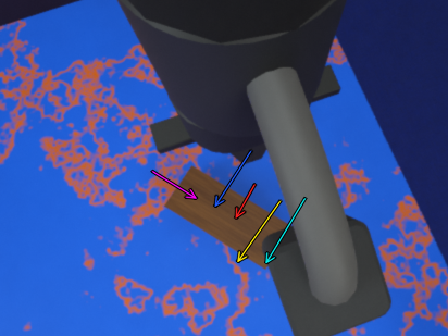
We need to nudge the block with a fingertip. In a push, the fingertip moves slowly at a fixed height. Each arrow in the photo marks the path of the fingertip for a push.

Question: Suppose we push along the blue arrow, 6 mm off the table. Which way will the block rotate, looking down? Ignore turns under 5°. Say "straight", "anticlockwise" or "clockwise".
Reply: anticlockwise
